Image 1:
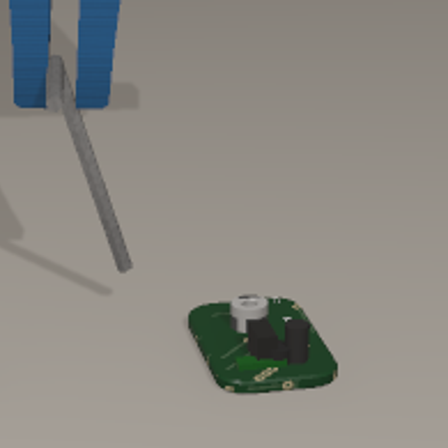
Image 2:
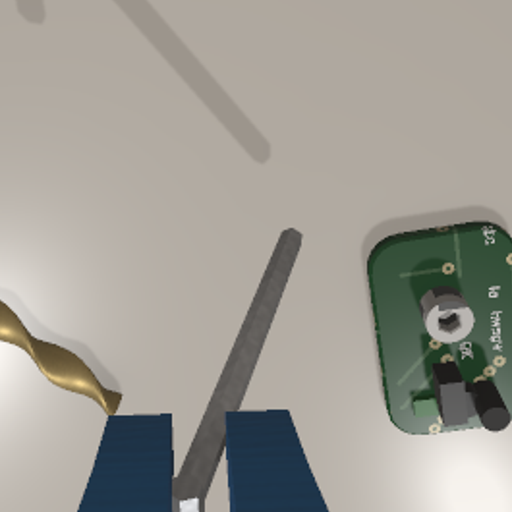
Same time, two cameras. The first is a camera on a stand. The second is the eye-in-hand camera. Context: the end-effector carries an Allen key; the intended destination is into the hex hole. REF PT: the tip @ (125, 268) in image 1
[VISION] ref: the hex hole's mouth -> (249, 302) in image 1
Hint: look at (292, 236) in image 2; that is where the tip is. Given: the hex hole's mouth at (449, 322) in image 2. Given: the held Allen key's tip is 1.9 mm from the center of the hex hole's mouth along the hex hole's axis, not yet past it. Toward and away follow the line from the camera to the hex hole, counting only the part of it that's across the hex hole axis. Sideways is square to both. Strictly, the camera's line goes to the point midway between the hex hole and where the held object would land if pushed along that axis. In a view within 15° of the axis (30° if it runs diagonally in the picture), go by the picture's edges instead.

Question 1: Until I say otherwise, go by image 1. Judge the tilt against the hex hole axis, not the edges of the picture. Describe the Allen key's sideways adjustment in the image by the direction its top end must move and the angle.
Right, 15°

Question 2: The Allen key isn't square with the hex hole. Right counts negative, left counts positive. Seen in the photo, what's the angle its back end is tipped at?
15°

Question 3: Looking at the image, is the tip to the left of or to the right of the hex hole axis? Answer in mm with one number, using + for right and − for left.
-25.8

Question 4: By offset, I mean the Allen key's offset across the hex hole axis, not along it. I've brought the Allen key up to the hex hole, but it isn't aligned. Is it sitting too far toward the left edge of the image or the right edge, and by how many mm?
The left edge, 25.8 mm

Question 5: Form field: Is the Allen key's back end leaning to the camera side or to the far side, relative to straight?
The back end leans 9° to the camera side.

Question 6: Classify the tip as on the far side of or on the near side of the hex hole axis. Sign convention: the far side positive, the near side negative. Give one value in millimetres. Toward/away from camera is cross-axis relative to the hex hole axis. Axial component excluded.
+15.0

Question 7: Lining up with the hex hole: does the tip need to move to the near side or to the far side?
Near side

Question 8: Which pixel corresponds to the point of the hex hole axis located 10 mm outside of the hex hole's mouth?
(250, 258)

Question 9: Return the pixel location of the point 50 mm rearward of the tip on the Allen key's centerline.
(56, 68)

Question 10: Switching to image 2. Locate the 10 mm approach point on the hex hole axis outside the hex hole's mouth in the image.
(466, 356)

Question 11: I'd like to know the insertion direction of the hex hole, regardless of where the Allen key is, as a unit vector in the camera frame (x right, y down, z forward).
[0.04, -0.34, 0.94]

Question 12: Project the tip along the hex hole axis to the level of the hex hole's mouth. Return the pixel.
(291, 231)

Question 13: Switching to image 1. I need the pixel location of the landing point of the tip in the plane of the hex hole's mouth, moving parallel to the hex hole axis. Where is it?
(125, 276)
